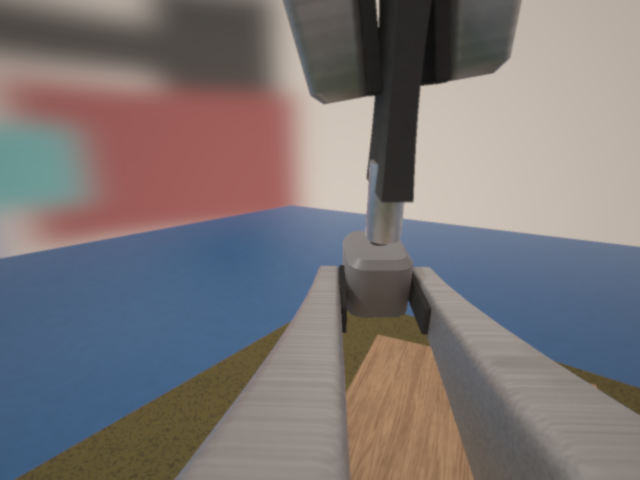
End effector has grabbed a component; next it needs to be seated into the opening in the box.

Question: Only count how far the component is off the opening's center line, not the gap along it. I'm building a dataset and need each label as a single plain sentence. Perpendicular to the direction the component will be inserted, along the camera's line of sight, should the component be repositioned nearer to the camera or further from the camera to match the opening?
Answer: It should be repositioned further from the camera.
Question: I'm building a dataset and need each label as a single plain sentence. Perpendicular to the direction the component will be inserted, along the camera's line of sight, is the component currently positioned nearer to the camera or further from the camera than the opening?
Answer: It is positioned nearer to the camera.
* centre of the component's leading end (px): (382, 237)
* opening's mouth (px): (378, 242)
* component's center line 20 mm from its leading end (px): (398, 44)
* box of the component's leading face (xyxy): [365, 230, 400, 244]
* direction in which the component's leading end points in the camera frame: [0.00, 0.91, 0.41]
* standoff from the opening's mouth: 21.1 mm
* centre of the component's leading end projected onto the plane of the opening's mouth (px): (371, 367)
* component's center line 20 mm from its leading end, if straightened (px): (398, 44)
